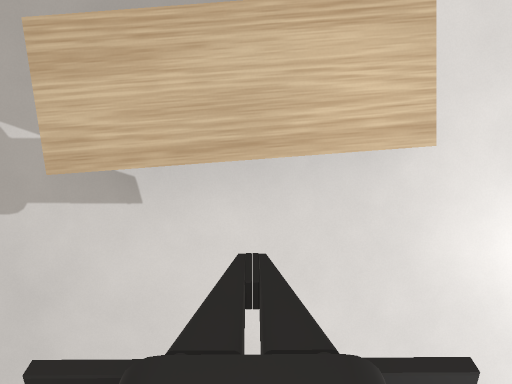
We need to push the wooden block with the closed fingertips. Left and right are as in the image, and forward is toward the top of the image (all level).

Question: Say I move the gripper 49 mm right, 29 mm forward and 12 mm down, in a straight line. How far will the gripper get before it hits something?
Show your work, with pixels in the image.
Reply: Path of the gripper's tip: (252, 265) to (372, 186)
Height above the table: 55 mm to 43 mm
Nothing is in the way.
Answer: All the way

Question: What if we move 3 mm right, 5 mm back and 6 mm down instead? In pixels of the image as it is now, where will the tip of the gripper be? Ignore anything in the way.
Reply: (258, 272)

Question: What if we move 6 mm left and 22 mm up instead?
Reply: (234, 287)

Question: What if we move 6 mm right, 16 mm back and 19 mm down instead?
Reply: (264, 285)

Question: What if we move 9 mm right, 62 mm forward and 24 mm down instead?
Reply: (273, 106)

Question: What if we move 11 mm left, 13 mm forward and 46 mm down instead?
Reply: (228, 209)

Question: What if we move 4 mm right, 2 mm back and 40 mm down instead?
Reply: (260, 241)
